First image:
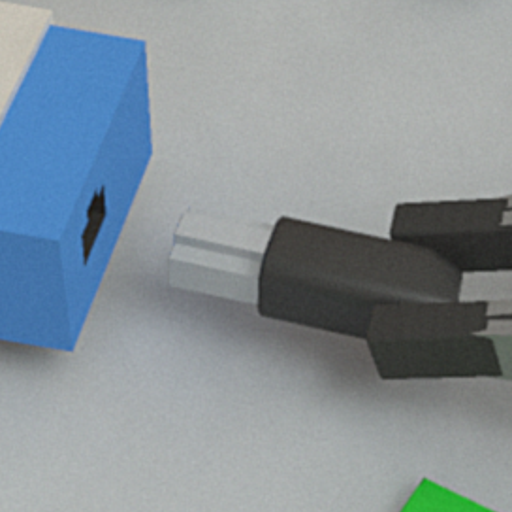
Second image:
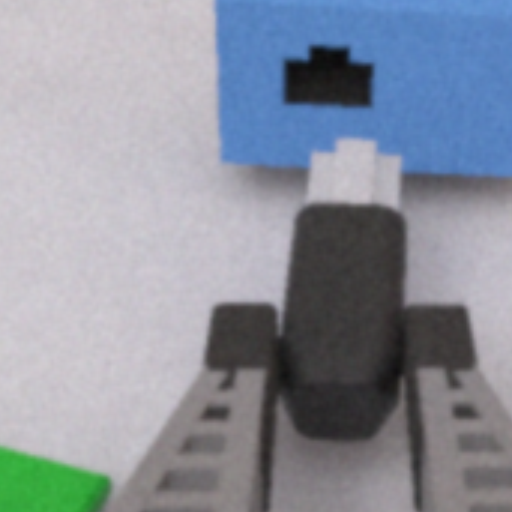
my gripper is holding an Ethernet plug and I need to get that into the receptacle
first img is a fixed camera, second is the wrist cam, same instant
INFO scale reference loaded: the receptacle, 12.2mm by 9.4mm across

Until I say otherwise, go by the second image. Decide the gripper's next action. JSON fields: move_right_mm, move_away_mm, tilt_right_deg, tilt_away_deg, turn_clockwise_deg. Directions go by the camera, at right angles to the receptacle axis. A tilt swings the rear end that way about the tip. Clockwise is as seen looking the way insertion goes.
{"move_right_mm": -4.2, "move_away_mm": -5.9, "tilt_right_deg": 2, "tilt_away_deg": -1, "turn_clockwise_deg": 2}
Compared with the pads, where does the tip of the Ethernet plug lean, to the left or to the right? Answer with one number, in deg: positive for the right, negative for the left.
4
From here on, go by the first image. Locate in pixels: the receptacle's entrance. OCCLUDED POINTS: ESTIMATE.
(94, 224)
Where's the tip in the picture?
(178, 245)
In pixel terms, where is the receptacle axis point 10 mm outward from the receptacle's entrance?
(155, 235)
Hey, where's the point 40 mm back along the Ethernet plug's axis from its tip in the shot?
(419, 298)
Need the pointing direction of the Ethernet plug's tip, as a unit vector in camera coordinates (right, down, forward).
[-0.98, -0.21, 0.05]
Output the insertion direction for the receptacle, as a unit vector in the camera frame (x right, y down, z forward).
[-0.98, -0.17, 0.05]
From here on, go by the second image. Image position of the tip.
(356, 173)
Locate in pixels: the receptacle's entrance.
(328, 83)
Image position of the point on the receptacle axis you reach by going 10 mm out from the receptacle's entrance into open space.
(326, 124)
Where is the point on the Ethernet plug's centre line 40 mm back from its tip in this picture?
(339, 376)
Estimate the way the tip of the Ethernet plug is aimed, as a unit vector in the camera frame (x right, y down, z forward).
[-0.01, -0.71, 0.70]
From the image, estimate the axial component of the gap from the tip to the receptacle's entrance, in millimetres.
12.4 mm
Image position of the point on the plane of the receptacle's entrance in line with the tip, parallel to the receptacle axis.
(358, 122)
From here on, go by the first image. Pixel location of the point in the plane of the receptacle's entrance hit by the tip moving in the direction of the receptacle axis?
(104, 232)
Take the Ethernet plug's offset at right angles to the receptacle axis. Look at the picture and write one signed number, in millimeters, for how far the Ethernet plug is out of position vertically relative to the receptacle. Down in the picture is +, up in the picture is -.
+0.9 mm
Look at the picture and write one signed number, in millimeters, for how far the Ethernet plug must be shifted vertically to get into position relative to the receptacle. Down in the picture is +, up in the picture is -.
-0.9 mm
